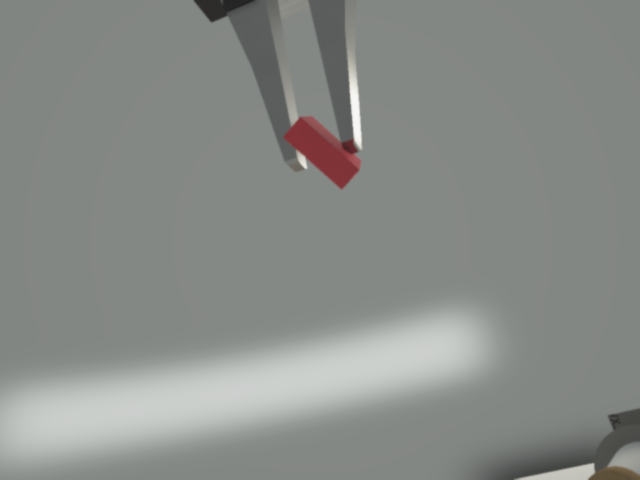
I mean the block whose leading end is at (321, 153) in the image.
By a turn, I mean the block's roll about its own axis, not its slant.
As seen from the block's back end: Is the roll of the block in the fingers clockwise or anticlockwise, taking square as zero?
clockwise
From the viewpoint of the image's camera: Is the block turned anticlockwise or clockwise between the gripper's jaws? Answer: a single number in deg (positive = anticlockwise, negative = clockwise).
+30.4
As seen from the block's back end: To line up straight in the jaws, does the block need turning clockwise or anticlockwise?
anticlockwise
